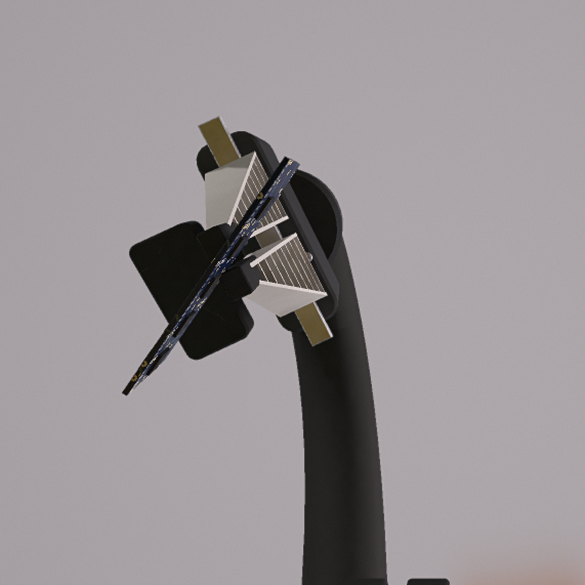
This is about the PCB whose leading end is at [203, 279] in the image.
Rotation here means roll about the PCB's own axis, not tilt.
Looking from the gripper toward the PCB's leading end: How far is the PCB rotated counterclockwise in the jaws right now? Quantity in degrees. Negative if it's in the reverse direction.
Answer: -29
